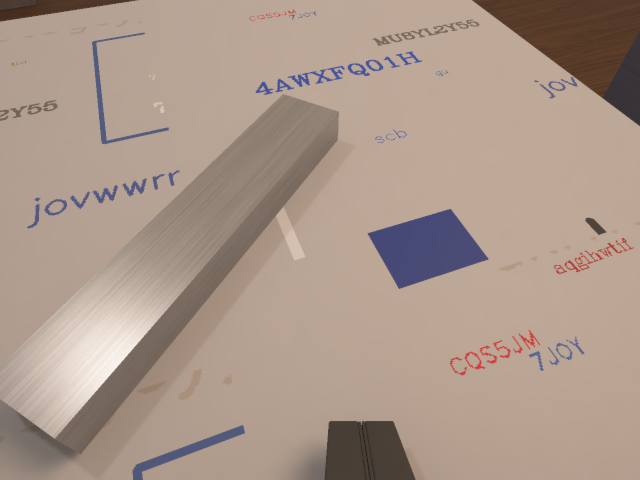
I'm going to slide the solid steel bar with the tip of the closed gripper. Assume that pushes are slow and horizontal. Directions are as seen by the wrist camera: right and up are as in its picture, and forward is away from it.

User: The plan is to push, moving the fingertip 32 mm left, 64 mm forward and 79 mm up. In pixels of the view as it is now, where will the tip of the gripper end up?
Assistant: [267, 170]

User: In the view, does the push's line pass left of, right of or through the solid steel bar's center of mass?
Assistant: Right of it

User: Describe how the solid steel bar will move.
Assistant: It slides, and turns counterclockwise by about 15° (seen from above).

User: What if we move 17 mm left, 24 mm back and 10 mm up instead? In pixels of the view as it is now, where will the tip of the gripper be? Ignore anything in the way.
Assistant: [288, 442]

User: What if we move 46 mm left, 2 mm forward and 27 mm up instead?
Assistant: [187, 333]

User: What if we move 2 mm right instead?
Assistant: [370, 438]
